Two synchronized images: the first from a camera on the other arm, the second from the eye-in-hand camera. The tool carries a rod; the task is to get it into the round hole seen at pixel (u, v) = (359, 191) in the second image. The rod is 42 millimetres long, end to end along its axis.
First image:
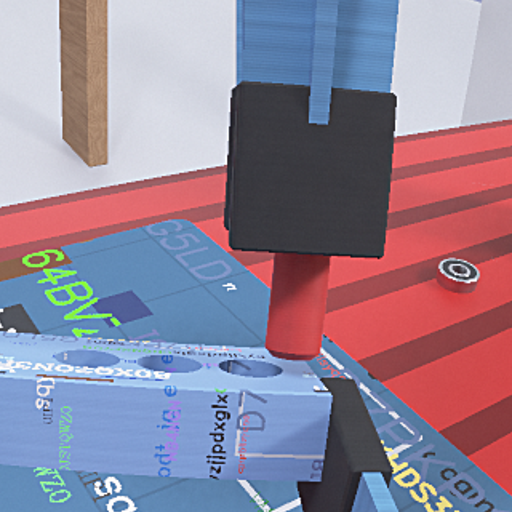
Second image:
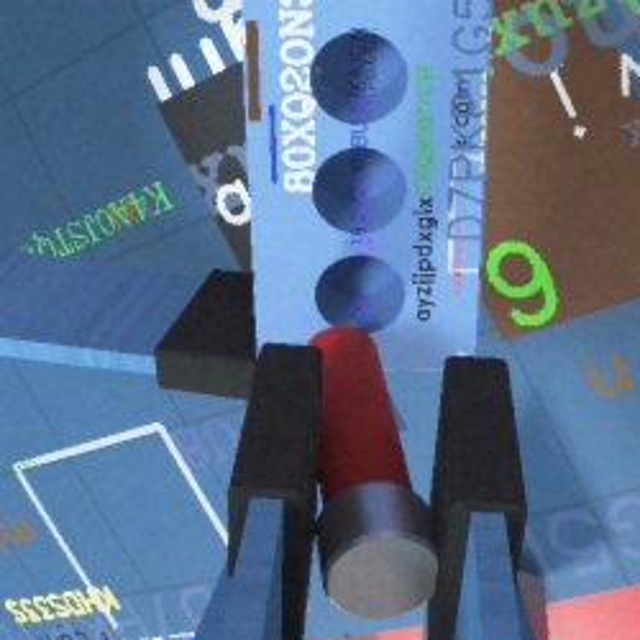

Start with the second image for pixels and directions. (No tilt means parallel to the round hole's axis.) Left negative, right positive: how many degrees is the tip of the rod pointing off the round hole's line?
-5.4°

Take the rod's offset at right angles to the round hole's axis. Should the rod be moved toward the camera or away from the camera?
toward the camera

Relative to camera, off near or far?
Far

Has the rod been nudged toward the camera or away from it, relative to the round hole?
Away from it

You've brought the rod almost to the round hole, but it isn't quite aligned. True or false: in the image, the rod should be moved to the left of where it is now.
False

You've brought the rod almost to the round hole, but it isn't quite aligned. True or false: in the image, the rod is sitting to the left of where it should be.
True

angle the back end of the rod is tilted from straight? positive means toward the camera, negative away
-1.7°

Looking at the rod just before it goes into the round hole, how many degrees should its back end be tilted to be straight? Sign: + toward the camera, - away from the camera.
+1.7°
